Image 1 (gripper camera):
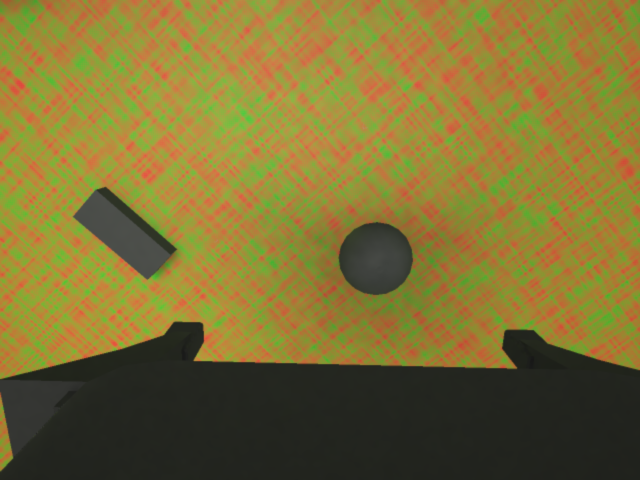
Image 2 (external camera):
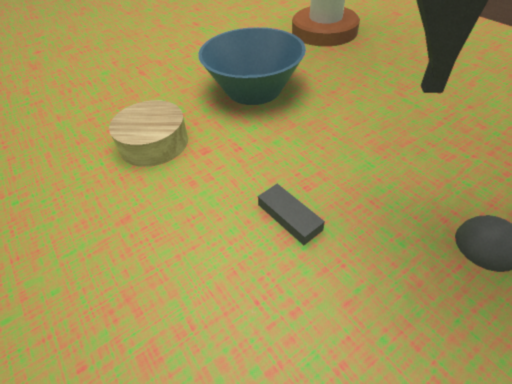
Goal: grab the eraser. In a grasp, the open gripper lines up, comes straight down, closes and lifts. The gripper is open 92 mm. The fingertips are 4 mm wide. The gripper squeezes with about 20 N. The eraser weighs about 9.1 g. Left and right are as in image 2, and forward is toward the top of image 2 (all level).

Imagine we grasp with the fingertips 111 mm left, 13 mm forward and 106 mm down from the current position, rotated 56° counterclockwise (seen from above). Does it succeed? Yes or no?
Yes
